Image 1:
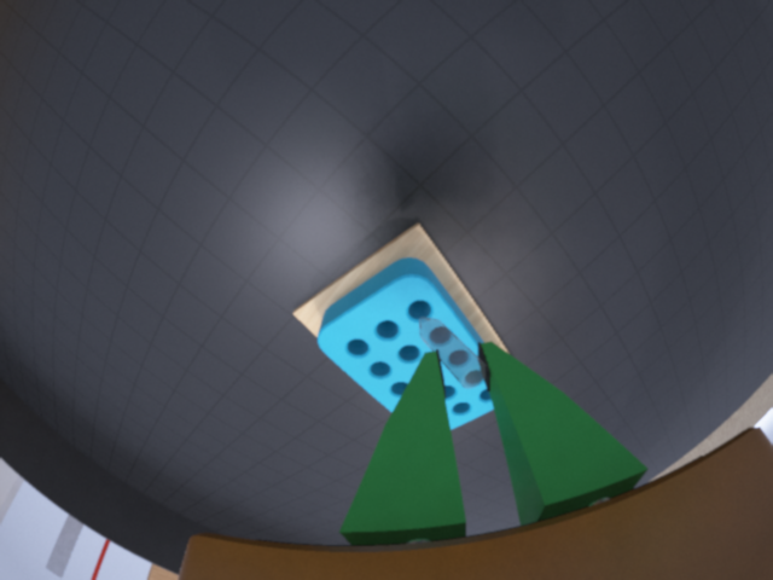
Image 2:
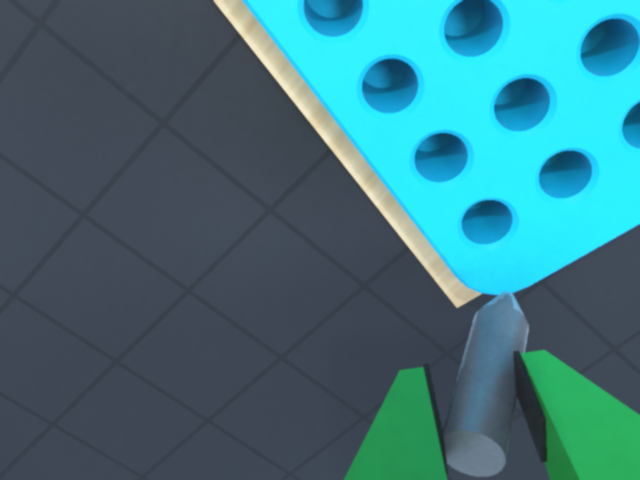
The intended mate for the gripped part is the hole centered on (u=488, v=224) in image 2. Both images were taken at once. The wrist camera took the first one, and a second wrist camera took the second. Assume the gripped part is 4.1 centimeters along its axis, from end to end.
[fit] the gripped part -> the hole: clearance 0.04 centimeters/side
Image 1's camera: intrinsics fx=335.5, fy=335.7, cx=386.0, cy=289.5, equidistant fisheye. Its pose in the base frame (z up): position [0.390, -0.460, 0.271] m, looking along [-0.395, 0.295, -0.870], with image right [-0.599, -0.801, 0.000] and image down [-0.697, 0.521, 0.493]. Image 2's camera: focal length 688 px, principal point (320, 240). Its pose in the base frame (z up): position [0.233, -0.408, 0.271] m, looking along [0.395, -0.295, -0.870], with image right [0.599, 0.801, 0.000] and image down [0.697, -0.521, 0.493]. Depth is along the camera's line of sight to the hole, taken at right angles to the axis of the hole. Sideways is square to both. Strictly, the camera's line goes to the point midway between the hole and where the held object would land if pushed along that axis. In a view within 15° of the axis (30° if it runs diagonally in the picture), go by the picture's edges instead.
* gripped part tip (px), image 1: (421, 319)
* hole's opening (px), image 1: (419, 311)
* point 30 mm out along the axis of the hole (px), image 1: (426, 352)
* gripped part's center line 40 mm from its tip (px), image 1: (473, 375)
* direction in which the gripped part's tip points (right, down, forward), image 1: [-0.35, -0.38, 0.86]
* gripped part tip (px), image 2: (507, 296)
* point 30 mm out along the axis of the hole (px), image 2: (523, 304)
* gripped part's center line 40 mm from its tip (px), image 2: (472, 451)
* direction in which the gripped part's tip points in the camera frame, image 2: [0.35, -0.54, 0.77]
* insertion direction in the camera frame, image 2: [0.00, -0.49, 0.87]
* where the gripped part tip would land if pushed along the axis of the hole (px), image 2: (488, 252)
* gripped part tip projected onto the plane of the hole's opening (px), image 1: (418, 298)
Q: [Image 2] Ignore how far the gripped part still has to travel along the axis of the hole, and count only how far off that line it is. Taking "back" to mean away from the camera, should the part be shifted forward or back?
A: forward
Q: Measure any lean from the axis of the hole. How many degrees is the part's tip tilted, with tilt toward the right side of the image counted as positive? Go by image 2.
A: 20.5°
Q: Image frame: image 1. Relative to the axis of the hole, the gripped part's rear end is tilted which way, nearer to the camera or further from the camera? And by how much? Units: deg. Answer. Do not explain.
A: nearer, 1.7°
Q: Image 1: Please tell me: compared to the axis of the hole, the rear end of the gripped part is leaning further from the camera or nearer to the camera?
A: nearer
